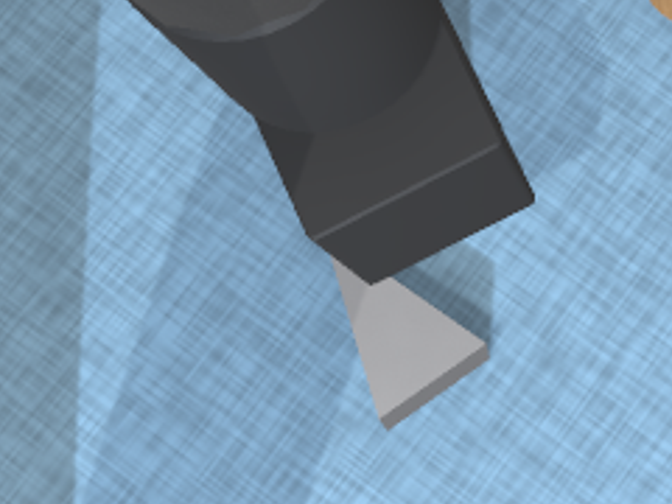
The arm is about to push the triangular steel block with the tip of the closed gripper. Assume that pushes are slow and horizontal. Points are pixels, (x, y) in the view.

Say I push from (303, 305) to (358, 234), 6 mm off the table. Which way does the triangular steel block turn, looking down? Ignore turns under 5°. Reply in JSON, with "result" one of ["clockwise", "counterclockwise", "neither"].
{"result": "clockwise"}
